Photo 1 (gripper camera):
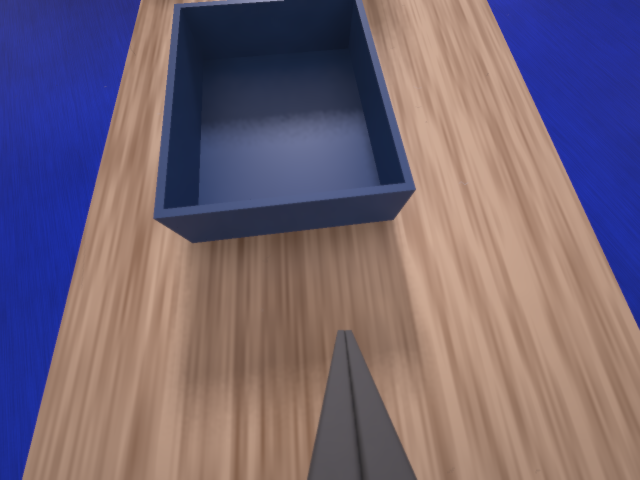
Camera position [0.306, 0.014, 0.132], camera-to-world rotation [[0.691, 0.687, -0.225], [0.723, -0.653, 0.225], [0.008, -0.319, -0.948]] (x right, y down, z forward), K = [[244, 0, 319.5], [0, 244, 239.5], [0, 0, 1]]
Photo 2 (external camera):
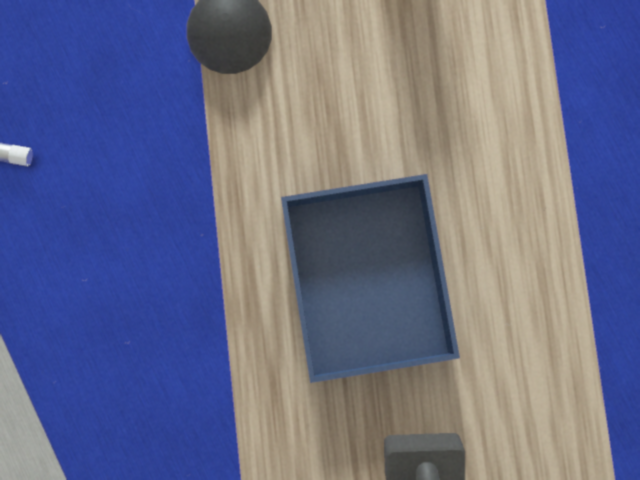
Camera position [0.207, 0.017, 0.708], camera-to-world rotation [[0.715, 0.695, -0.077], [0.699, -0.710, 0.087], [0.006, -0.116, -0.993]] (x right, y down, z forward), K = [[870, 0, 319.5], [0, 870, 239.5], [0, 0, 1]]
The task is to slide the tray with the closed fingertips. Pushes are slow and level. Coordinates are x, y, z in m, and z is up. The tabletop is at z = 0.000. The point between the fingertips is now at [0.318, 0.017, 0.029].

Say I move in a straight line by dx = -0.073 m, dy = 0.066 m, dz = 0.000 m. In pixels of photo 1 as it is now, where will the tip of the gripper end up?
[332, 136]

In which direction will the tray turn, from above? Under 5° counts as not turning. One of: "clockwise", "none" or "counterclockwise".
counterclockwise

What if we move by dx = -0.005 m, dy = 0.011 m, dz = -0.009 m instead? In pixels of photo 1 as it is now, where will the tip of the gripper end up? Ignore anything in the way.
[350, 311]

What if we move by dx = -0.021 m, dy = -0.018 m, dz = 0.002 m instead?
[272, 333]

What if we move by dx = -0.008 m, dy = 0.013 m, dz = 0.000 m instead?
[352, 301]
